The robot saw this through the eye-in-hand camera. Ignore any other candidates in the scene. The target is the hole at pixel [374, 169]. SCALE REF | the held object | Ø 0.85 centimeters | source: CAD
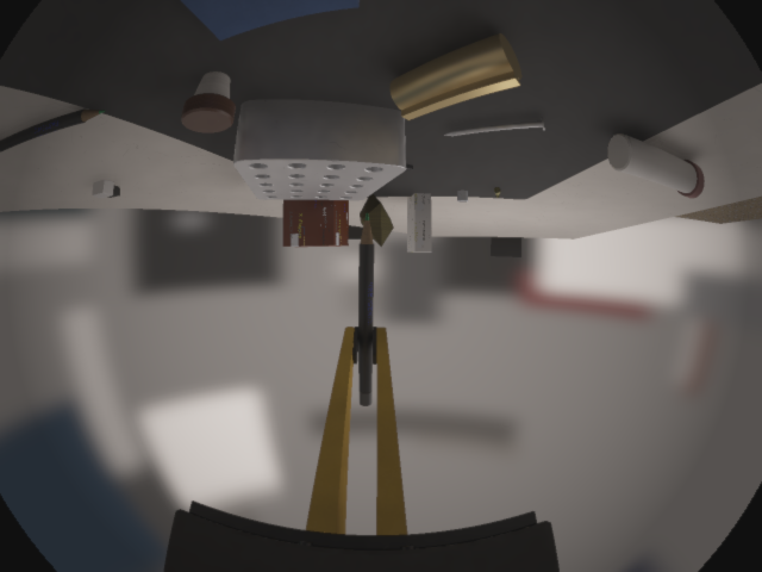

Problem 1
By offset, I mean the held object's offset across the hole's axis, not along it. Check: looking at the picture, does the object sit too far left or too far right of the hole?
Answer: Too far left

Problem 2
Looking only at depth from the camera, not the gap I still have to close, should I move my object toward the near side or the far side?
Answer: Toward the far side.

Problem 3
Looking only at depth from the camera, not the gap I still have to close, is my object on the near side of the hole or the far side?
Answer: It's on the near side.

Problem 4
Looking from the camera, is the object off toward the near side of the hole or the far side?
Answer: Near side

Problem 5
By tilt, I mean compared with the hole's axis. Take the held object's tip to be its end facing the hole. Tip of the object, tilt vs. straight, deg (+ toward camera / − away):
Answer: 4°

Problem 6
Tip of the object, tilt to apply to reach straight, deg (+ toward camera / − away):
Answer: -4°
